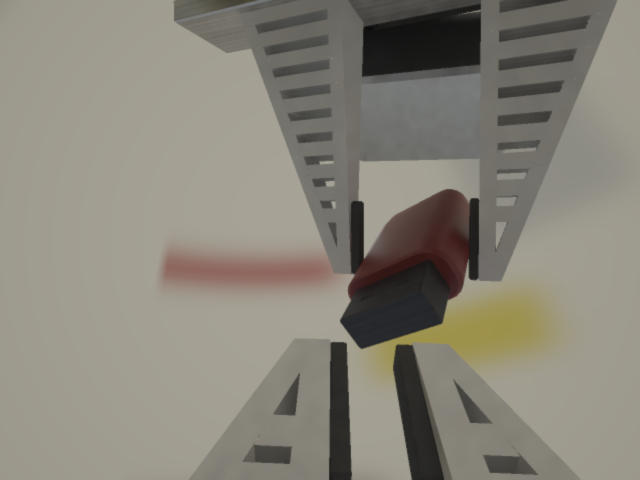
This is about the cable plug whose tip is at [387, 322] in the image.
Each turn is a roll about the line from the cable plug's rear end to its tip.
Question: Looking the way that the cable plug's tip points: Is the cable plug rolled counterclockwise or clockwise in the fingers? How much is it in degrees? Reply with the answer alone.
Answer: clockwise, 28°
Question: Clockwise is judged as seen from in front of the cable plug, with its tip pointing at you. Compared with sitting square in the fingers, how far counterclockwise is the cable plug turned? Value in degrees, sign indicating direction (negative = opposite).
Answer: 28
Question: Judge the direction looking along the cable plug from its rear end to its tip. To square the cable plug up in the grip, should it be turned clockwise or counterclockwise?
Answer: counterclockwise
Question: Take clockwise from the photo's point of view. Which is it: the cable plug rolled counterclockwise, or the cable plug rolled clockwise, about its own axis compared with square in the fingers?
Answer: counterclockwise
